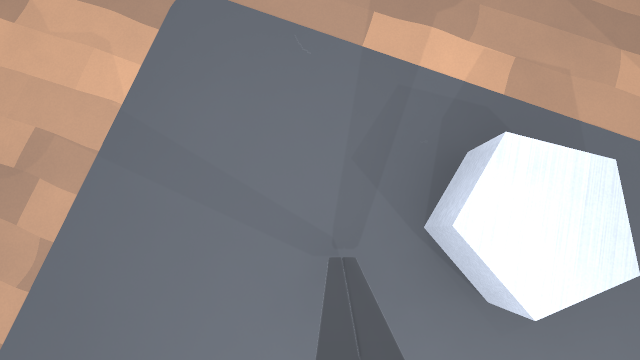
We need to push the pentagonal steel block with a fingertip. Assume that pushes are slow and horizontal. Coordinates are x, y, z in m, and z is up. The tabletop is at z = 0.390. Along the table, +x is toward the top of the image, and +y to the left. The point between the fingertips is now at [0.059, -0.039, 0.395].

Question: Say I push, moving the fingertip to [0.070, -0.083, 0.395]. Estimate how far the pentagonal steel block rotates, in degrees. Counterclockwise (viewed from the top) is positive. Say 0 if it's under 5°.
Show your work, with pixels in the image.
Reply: The push goes from [341, 262] to [457, 234].
In the image, it goes mostly right.
The center of mass is at [522, 221]. Projected to the push's height, it's at [509, 222].
The push's line passes through the center of mass.
Pushing right, through the center of mass, slides it with almost no turn.
Answer: 0

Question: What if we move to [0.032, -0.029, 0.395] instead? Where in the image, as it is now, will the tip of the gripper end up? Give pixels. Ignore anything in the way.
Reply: [316, 340]

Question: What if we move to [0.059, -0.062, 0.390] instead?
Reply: [401, 261]
